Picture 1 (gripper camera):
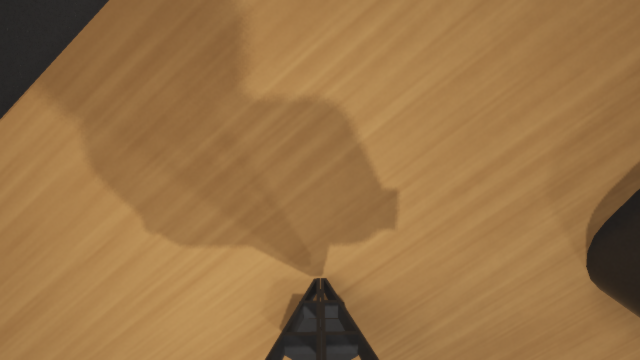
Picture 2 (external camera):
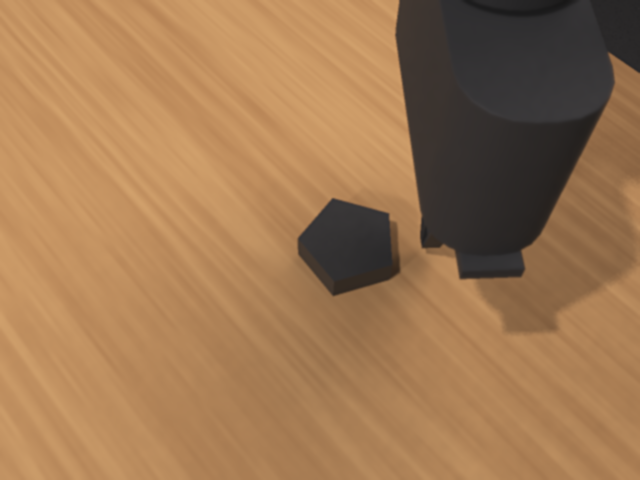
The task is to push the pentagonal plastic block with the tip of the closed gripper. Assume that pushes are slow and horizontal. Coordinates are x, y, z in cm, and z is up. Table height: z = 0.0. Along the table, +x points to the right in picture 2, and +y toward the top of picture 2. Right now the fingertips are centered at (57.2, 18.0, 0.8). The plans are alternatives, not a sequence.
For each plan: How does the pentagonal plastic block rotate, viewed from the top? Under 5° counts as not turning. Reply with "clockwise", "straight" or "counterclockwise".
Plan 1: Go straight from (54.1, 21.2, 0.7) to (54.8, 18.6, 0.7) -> clockwise
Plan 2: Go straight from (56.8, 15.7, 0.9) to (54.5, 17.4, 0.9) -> straight
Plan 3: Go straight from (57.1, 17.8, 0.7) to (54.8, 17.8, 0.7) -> straight
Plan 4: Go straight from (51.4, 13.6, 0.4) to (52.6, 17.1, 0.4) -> clockwise
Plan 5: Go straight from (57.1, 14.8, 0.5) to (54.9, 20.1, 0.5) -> counterclockwise
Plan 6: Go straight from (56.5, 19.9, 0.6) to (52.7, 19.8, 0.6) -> counterclockwise
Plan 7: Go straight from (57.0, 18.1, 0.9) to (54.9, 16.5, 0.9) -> clockwise
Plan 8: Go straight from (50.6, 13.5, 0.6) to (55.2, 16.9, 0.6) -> counterclockwise
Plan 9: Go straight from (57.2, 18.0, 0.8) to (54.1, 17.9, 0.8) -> straight
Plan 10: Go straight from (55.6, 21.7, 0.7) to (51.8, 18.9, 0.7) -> counterclockwise
